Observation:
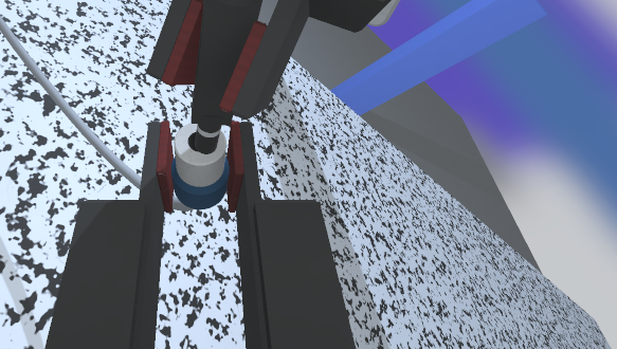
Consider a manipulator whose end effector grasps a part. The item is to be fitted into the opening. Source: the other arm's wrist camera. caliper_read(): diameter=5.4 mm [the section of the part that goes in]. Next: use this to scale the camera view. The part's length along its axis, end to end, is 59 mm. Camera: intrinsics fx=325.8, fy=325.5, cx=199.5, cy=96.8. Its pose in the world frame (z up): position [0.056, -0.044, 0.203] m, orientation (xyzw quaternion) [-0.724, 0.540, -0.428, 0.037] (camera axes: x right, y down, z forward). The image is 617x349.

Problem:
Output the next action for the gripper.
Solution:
Swing the part's rear end 5 degrees left and 3 degrees closer to the camera, pivoting on its tip. Shift the part 1.3 mm left and 1.6 mm farther from the camera. Then push it straight in.
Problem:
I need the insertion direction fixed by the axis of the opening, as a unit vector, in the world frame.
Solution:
[0.00, -0.58, -0.81]
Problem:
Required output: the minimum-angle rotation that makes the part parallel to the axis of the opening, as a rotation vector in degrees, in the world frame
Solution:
[-5, -3, 2]
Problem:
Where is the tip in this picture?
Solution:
[205, 145]
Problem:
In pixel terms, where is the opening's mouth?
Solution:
[200, 141]
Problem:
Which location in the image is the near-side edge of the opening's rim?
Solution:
[200, 151]
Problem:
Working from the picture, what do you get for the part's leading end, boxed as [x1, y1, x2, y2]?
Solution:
[194, 136, 216, 154]
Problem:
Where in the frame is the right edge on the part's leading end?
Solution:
[216, 146]
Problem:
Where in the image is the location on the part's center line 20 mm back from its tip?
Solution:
[216, 85]
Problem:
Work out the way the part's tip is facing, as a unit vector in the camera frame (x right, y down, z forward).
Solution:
[-0.10, 0.69, 0.71]
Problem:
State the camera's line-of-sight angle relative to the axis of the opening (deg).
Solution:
34
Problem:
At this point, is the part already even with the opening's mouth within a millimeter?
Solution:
yes
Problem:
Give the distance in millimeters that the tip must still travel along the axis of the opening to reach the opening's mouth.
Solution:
0.7 mm
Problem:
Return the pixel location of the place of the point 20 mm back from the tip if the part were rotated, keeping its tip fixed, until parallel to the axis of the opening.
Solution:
[206, 88]
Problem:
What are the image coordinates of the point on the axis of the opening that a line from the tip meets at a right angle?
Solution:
[200, 139]
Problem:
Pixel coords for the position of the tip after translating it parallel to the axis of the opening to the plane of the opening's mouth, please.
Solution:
[205, 147]
